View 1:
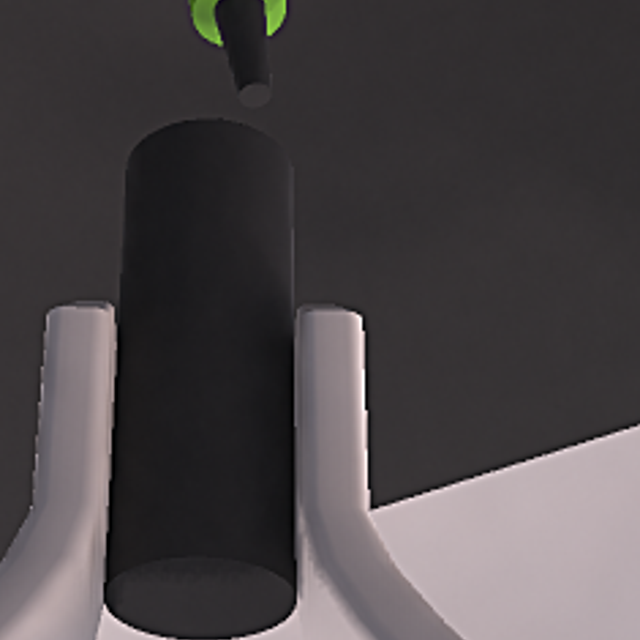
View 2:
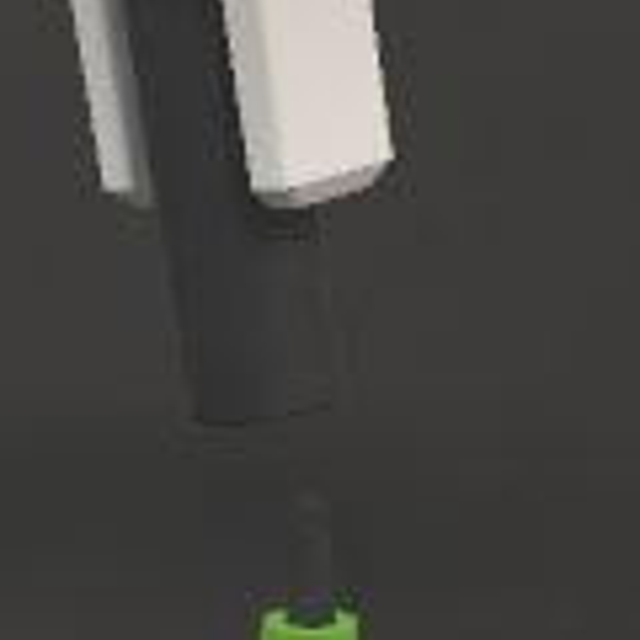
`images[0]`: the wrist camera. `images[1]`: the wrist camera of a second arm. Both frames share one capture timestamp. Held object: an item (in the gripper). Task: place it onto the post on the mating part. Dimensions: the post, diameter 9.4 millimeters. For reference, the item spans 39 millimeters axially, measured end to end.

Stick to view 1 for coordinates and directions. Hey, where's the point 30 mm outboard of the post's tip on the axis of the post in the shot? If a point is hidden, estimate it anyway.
[306, 371]

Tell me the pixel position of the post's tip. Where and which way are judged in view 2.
[311, 501]

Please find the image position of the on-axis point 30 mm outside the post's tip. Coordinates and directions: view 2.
[314, 155]

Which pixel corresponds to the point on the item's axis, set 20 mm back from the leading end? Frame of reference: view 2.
[231, 175]

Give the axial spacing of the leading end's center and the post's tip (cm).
0.8

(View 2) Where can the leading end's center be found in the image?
[267, 405]

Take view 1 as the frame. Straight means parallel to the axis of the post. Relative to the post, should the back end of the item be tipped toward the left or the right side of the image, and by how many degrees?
Toward the right side, 8.1 degrees

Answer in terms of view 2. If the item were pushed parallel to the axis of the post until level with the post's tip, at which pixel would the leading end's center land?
[267, 492]

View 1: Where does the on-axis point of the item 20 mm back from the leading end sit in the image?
[205, 376]

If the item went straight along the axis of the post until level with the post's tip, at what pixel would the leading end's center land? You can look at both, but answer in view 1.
[198, 105]

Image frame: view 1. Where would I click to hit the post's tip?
[255, 95]

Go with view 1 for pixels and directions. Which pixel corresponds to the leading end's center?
[209, 171]

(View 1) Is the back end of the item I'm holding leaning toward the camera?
No.

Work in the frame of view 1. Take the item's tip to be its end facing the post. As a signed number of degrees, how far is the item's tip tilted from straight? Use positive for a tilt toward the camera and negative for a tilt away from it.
+4.5°

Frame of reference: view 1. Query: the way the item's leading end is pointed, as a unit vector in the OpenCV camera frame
[0.01, -0.85, 0.53]
